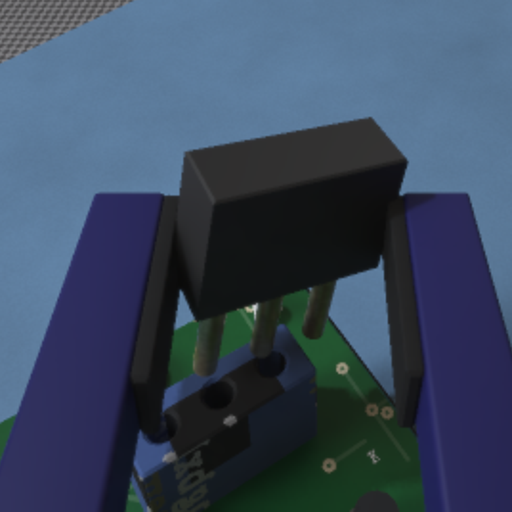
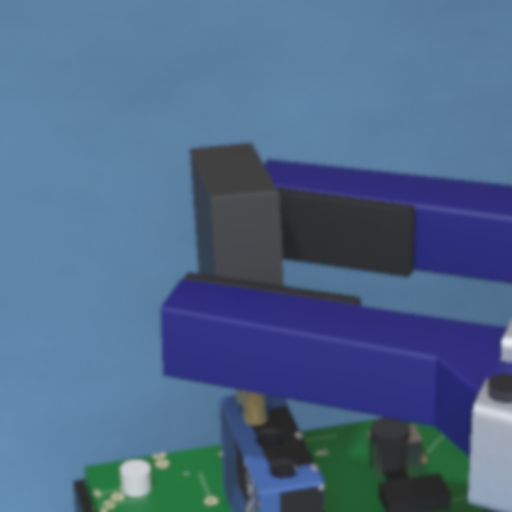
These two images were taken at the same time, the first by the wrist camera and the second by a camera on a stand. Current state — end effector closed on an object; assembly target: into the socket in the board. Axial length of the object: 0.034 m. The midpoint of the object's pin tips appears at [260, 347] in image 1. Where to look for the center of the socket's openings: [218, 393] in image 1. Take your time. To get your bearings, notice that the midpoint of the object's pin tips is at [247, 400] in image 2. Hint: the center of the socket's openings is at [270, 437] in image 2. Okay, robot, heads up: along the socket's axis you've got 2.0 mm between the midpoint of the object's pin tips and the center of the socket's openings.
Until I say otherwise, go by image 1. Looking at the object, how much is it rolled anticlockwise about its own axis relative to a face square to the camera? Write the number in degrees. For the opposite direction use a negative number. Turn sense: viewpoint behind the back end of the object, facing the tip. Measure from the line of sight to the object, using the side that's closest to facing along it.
34

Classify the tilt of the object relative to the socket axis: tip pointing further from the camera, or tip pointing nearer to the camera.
Nearer

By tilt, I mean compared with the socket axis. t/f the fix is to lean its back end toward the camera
true

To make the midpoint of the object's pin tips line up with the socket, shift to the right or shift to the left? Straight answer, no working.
Left

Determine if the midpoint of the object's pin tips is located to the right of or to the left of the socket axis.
Right

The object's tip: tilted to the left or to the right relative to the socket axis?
Left

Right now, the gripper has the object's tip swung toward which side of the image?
Left

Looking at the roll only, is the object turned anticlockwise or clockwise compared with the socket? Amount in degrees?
Clockwise, 5°

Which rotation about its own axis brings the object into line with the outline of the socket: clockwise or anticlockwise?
Anticlockwise

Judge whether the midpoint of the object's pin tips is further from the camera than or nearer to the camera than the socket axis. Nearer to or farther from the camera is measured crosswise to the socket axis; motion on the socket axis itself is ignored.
Further

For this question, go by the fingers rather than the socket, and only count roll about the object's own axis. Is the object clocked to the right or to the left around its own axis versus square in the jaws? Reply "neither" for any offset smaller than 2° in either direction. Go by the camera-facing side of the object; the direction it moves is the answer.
Right
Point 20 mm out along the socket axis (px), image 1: [205, 297]
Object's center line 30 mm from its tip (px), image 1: [296, 178]
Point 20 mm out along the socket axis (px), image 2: [266, 314]
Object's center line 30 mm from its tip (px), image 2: [234, 193]
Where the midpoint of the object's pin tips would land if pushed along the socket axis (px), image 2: [247, 412]
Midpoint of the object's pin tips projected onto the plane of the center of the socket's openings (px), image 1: [261, 356]

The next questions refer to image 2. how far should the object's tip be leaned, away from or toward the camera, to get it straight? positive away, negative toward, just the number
+12°

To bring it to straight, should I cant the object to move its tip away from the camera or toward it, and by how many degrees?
Tip away from the camera, 12°
